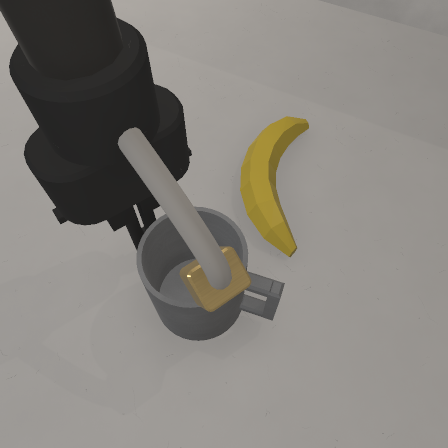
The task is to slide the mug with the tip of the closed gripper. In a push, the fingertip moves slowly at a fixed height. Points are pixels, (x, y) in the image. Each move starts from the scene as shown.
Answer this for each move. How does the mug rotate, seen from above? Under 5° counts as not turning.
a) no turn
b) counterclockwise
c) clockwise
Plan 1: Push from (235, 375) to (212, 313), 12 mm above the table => a
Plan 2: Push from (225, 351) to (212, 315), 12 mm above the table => a
